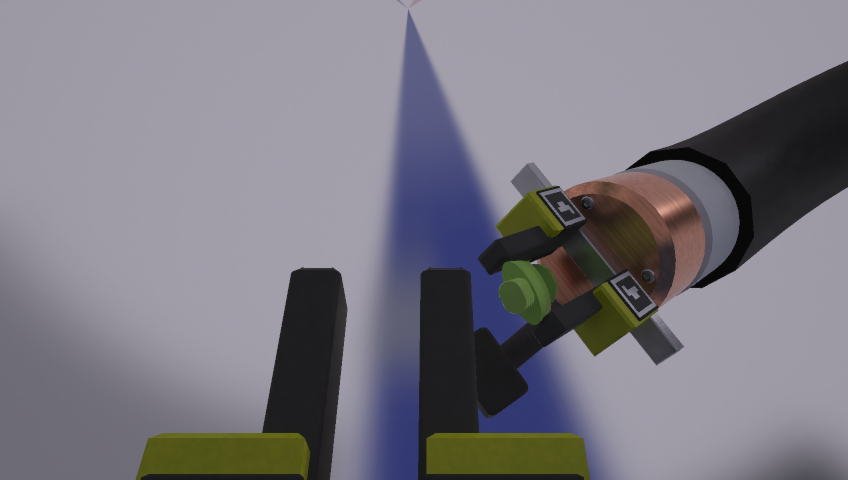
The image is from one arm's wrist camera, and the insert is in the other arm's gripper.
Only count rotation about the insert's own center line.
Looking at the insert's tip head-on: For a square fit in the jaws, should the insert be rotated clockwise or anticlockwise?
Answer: Anticlockwise
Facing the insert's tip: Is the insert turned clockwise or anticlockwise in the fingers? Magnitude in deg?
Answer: Clockwise, 11°
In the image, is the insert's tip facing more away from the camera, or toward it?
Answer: Toward
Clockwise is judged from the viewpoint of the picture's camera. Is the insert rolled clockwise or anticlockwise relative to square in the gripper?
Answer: Clockwise
